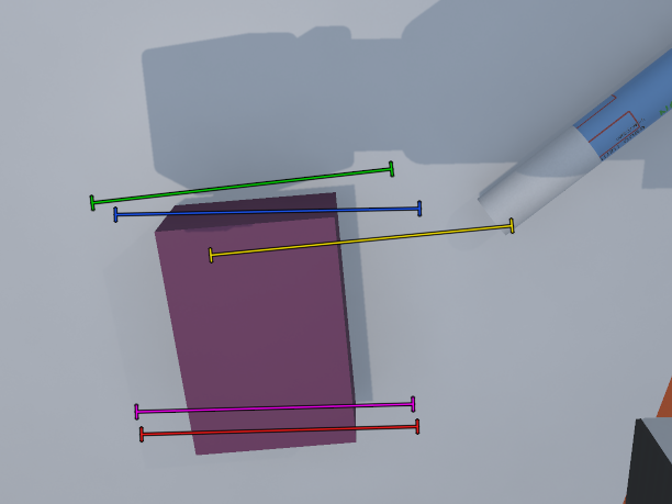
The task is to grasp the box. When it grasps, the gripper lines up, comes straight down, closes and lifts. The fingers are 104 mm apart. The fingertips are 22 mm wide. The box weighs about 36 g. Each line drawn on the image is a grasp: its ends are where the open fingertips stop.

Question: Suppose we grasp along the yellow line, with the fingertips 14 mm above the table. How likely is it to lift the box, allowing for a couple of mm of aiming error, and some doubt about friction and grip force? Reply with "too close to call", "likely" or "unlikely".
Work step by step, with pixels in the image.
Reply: Open fingertips: (210, 255) and (511, 225)
Way in: a finger hits the box at (207, 302).
Answer: unlikely
